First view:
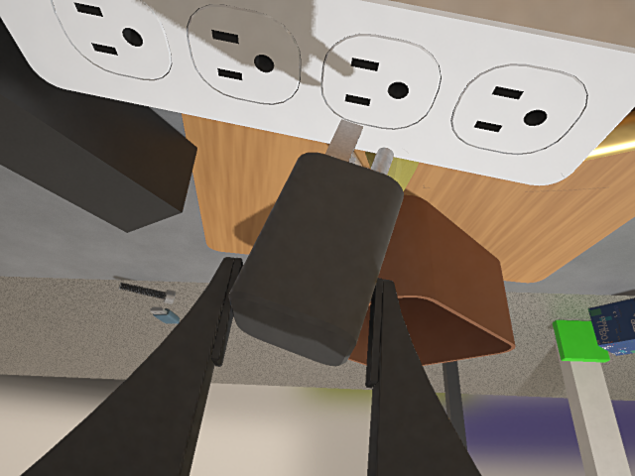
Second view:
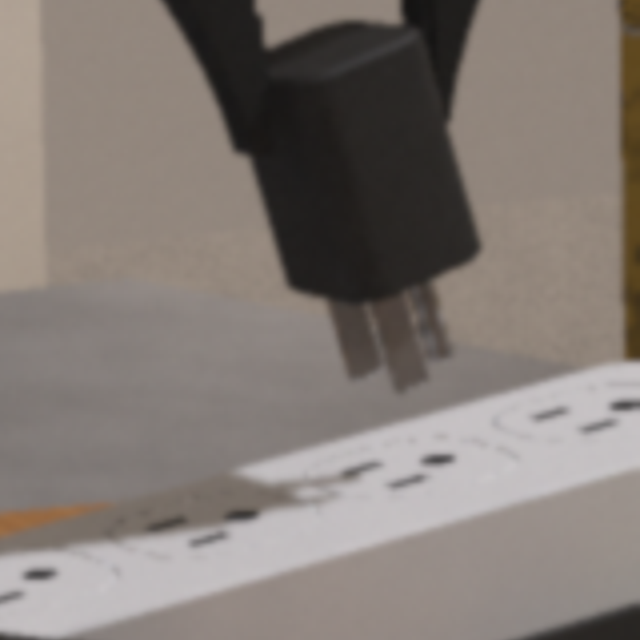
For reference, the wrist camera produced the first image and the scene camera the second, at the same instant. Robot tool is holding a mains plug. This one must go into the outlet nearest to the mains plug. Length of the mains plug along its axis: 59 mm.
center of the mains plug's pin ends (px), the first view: (366, 146)
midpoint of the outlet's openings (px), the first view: (378, 86)
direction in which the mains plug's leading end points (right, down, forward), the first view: [0.34, -0.81, 0.48]
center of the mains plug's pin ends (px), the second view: (413, 370)
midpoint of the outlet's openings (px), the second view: (409, 467)
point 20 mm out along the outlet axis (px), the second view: (392, 355)
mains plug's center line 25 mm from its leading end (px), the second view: (374, 234)
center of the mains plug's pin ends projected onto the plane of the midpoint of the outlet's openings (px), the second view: (429, 473)
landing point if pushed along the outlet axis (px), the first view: (374, 101)
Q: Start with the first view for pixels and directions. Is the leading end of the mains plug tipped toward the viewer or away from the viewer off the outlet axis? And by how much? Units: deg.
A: 1° away
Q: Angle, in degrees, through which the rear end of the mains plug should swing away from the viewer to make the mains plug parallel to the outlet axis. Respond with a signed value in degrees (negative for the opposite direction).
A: +1
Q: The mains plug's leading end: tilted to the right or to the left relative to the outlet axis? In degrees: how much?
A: 8° right
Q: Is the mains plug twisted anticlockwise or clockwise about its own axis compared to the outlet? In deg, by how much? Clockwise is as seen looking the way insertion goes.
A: 0°
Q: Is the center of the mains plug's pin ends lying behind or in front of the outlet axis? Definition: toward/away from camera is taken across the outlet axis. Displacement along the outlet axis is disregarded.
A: behind
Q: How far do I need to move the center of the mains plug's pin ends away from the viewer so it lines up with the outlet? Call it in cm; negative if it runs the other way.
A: -0.6
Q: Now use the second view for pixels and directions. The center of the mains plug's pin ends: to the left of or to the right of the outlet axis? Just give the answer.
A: right
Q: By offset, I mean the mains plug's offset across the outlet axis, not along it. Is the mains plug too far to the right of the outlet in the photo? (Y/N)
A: Y
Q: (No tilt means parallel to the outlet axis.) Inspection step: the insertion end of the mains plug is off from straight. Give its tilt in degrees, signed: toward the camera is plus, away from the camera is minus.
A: -4°
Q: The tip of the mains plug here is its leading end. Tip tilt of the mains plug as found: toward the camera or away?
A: As found, the tip is tilted 4° away from the camera.
